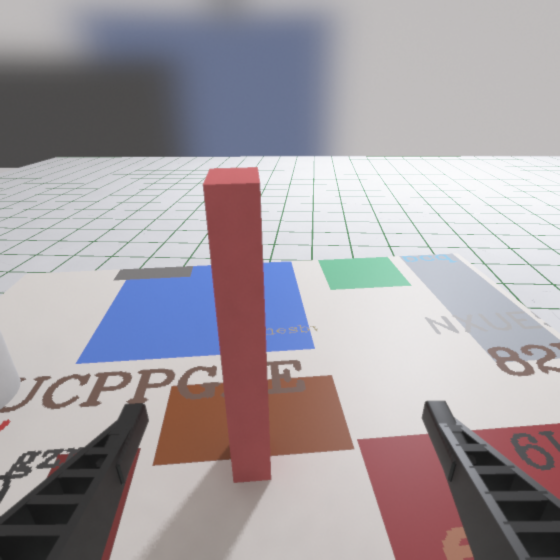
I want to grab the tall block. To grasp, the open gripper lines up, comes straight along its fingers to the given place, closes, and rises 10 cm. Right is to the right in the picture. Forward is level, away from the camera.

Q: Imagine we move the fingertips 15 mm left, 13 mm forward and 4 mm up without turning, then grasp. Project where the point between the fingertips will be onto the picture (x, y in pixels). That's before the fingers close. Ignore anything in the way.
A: (236, 372)

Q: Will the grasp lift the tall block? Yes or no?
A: No

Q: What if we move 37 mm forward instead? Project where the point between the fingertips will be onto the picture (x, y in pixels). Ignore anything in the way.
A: (283, 337)

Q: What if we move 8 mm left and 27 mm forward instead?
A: (260, 354)

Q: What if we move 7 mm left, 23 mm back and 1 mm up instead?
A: (256, 480)
